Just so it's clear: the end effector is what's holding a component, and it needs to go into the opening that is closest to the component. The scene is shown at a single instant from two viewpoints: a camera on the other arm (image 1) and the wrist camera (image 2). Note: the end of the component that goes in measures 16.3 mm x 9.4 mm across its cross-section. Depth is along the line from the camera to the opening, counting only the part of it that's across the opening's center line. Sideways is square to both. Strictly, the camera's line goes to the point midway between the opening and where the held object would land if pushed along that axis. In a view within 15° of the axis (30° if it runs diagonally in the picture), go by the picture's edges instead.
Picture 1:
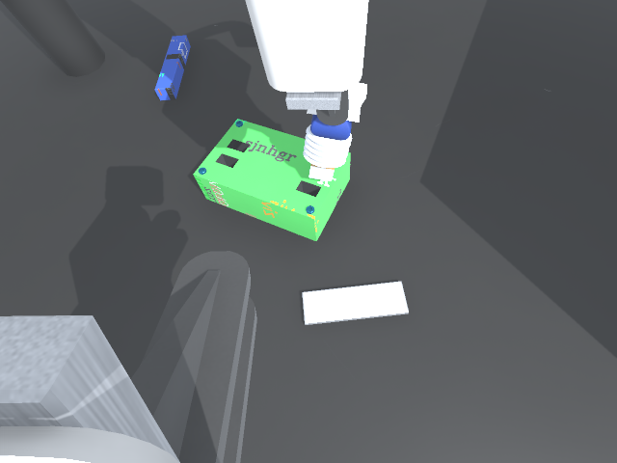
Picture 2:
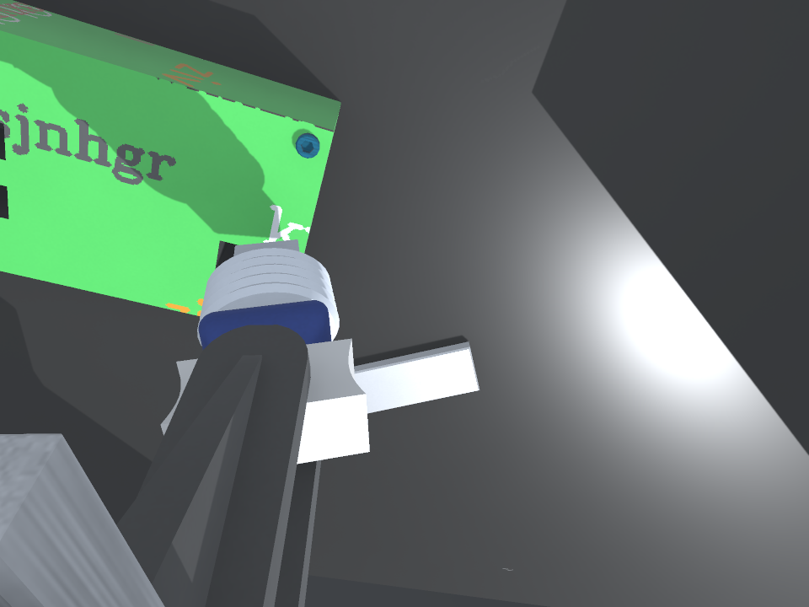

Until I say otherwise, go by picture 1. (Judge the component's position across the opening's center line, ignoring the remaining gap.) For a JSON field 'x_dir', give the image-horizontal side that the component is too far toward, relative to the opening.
right
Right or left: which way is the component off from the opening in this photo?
It's off to the right.
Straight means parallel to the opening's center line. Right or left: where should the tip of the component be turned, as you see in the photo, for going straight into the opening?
right
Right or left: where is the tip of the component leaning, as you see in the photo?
left
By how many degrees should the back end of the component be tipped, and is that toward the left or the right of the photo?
11°, toward the left.
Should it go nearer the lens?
Yes
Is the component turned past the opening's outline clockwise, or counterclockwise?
counterclockwise
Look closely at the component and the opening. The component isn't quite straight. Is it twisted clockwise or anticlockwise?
anticlockwise
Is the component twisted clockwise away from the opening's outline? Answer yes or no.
No
